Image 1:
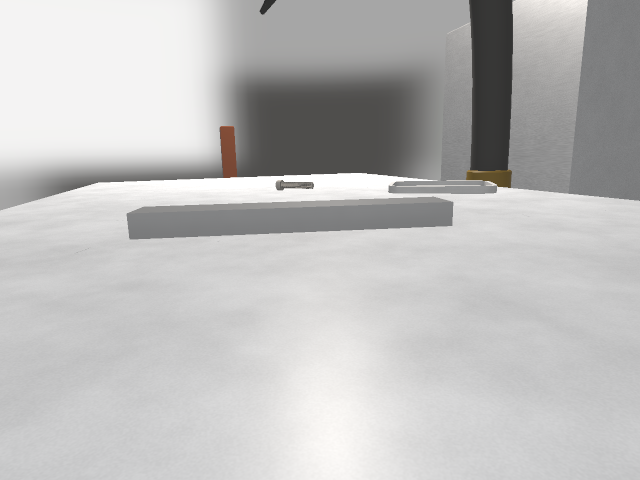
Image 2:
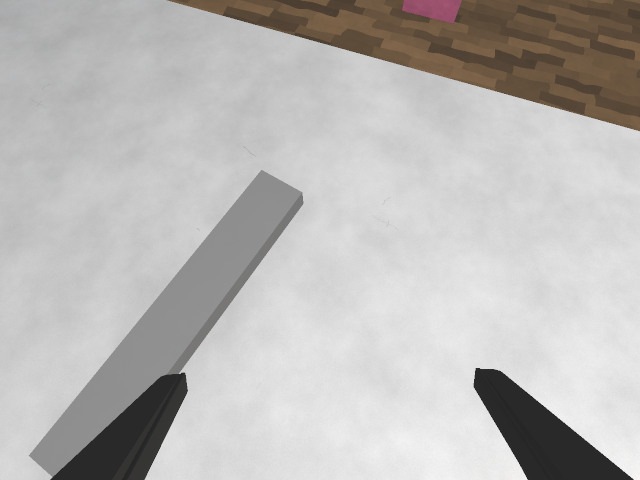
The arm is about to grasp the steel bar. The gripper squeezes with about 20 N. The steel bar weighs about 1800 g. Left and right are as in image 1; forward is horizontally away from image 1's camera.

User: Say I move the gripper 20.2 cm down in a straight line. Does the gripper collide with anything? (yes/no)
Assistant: no
